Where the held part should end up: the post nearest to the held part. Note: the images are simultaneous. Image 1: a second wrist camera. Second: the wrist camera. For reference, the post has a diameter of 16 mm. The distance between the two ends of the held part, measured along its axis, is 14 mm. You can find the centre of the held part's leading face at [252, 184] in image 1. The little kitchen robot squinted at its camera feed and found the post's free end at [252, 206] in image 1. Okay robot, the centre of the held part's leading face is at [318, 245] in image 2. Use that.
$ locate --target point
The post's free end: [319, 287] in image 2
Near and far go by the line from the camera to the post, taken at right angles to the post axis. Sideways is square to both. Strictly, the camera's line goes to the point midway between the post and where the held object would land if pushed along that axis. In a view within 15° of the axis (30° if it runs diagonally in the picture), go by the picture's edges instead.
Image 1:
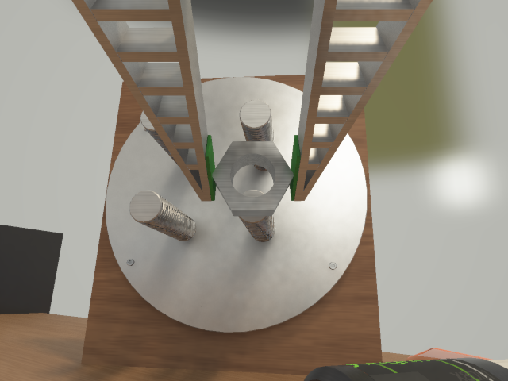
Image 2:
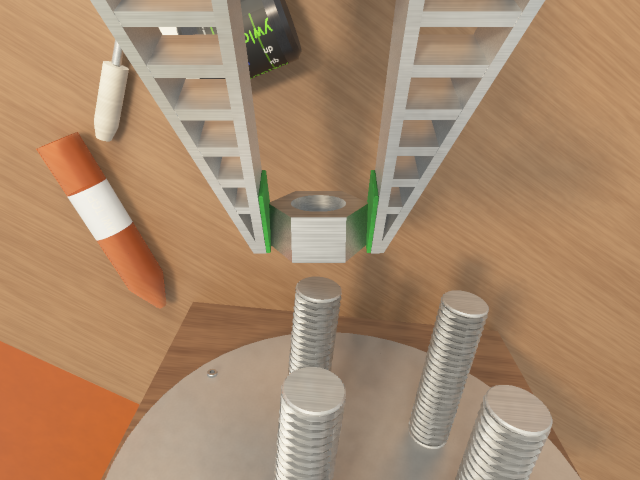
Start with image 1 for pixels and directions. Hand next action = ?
Tilt the held part's tail end 4° left and 5° away from the camera, pivoting on its leading end. Shift the held part 3 mm left and 4 mm towards the camera. Then guide it straight on.
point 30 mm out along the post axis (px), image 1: [244, 186]
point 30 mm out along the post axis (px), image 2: [328, 203]
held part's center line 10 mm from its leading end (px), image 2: [318, 214]
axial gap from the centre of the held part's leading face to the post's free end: 18 mm
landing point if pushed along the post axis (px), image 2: [313, 294]
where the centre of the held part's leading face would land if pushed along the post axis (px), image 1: [256, 195]
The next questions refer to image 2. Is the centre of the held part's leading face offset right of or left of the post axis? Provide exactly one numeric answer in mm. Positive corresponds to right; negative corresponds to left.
-2
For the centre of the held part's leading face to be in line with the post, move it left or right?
right
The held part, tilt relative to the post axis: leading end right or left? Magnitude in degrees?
6° right
